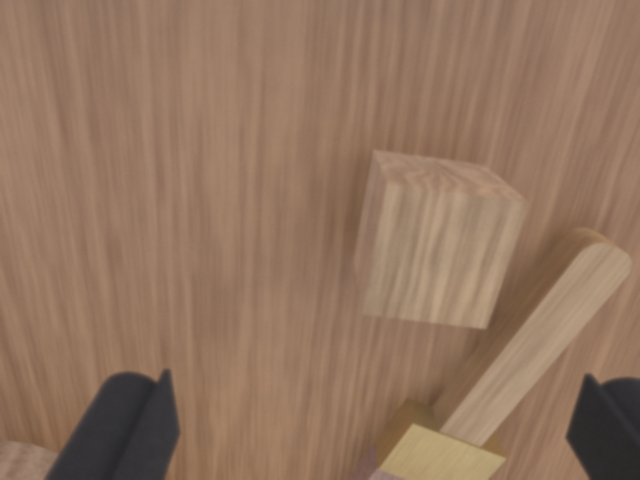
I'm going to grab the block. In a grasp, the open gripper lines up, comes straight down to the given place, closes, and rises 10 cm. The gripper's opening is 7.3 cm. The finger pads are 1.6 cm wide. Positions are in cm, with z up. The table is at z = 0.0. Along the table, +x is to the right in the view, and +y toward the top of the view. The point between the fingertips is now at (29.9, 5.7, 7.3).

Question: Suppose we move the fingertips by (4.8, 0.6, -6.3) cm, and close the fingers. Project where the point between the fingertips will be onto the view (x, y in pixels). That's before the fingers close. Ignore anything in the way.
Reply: (514, 234)

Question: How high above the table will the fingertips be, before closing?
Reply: 1.0 cm

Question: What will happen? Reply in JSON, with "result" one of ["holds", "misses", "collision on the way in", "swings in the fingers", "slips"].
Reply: {"result": "collision on the way in"}
